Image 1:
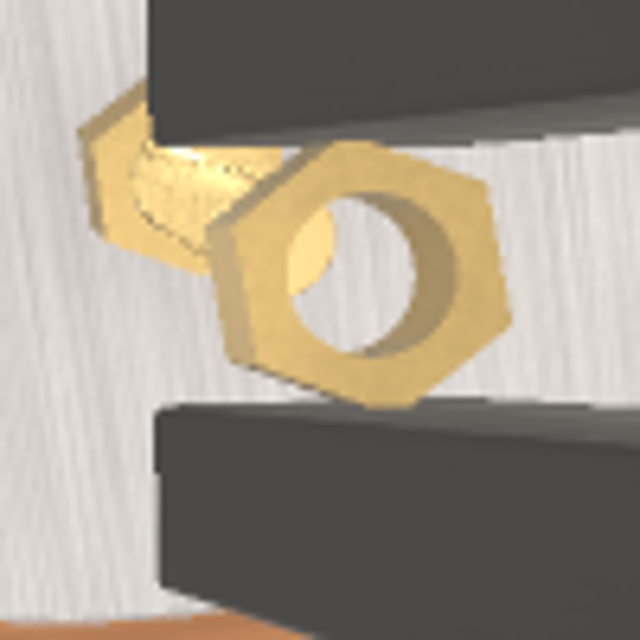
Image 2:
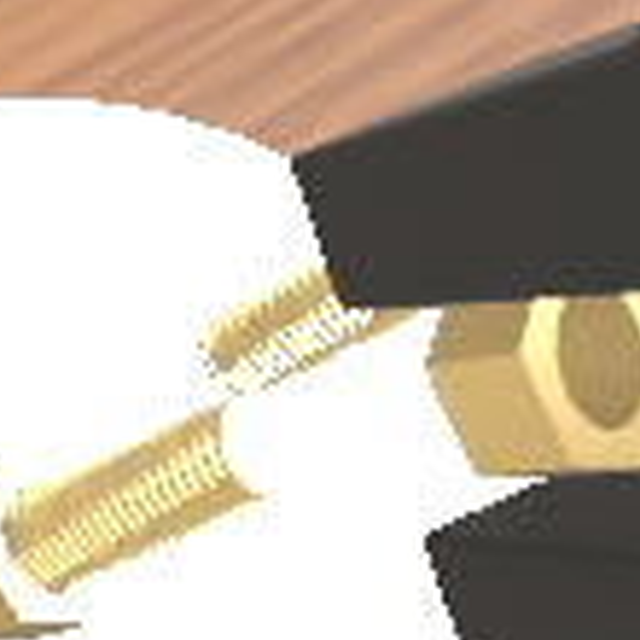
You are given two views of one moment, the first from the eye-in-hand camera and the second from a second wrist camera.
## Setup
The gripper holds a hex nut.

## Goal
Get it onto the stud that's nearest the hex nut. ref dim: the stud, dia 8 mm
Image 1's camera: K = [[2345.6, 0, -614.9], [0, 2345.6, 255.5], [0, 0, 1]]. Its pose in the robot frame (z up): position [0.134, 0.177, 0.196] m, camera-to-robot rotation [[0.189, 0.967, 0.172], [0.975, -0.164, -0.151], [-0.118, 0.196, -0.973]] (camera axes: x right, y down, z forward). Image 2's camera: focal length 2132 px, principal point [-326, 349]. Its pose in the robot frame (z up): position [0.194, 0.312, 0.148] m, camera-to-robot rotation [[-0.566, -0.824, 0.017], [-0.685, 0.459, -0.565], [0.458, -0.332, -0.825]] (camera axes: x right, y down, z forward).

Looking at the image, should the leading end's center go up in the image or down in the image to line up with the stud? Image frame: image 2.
Up
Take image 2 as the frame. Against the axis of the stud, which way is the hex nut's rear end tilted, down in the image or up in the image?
Down
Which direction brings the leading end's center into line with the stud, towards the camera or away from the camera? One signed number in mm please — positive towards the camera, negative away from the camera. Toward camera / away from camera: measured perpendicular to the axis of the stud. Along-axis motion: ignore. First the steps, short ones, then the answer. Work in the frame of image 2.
Image 2: leading end at [500, 371], stud at [263, 444]
Image 1: leading end at [333, 275], stud at [273, 240]
Let g be the gap along the axis, d the offset away from image 2's camera, and s the offset downward in image 2
s ≈ 1.5 mm
In image 2 it looks 14.3 mm out along the axis: 0.73 g + 0.69 d = 14.3
In image 1 it looks 3.5 mm out along the axis: 0.3 g - 0.8 d - 0.52 s = 3.5
Solving: g = 18.2 mm, d = 1.5 mm
Final answer: 1.5
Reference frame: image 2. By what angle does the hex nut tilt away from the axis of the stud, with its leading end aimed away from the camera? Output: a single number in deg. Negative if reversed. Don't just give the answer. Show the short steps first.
If it were straight, the hex nut would be seen about 53° from end-on
It's seen about 54° from end-on
Its rear end leans 54 - 53 = 1° away from the camera, so its leading end points towards the camera
Final answer: -1
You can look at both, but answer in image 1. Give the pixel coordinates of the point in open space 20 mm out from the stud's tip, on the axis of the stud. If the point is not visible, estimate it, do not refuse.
[366, 311]
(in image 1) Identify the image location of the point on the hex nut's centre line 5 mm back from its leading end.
[361, 274]
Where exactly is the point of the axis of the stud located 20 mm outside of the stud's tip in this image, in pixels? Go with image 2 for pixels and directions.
[497, 344]
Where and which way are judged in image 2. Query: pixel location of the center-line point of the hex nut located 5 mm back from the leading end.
[574, 360]
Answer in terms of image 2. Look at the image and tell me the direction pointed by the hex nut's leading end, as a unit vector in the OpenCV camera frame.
[-0.53, 0.14, 0.84]
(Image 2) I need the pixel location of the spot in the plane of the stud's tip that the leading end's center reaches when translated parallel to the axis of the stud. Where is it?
[287, 459]
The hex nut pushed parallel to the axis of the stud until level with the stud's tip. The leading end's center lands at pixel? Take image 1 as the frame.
[252, 214]
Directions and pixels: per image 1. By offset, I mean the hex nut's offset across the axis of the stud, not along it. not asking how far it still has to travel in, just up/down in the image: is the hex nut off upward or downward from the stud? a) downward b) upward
b
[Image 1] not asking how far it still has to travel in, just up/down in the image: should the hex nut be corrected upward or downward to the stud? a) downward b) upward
a
